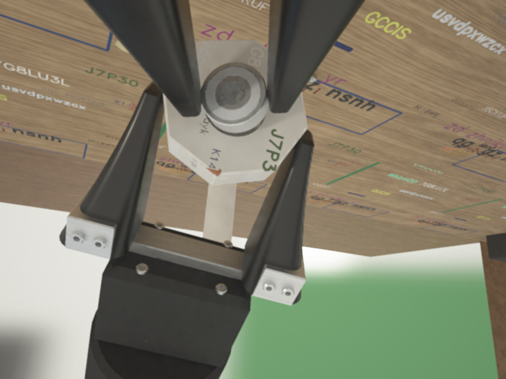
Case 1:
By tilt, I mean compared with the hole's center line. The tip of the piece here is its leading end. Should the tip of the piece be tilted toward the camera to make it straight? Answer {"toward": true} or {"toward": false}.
{"toward": true}
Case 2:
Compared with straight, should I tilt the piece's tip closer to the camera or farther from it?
Closer to the camera.
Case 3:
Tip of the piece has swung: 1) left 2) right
2
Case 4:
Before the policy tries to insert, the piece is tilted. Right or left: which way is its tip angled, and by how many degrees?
Right, 18 degrees
